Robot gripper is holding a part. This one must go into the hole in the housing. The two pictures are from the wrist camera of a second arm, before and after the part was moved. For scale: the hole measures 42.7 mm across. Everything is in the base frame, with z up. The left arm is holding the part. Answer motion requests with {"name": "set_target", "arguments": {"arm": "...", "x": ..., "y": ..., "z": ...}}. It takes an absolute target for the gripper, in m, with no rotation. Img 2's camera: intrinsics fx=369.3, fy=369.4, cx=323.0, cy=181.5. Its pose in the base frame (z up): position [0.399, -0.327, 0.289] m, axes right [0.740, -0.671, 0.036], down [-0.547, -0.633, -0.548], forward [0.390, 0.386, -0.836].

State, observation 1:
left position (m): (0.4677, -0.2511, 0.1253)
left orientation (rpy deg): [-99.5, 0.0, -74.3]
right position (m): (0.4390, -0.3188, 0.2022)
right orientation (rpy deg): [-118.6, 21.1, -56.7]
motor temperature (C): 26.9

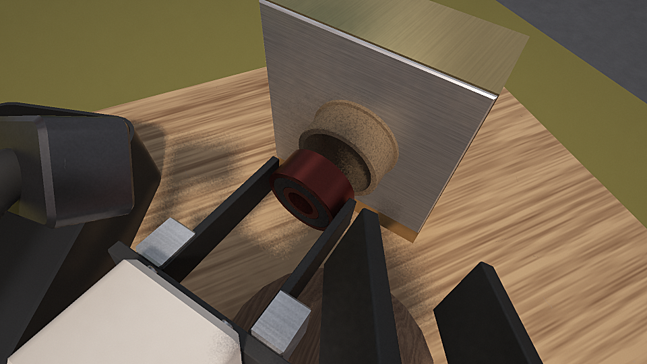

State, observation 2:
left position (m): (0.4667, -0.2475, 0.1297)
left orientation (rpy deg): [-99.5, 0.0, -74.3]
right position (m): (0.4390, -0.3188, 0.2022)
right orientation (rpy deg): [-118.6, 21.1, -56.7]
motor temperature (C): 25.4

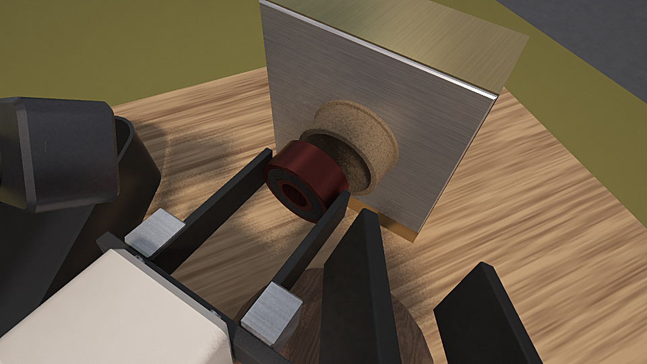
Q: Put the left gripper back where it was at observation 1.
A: {"name": "set_target", "arguments": {"arm": "left", "x": 0.4677, "y": -0.2511, "z": 0.1253}}

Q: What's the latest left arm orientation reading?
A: [-99.5, 0.0, -74.3]

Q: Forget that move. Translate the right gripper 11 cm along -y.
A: {"name": "set_target", "arguments": {"arm": "right", "x": 0.4390, "y": -0.4288, "z": 0.2022}}
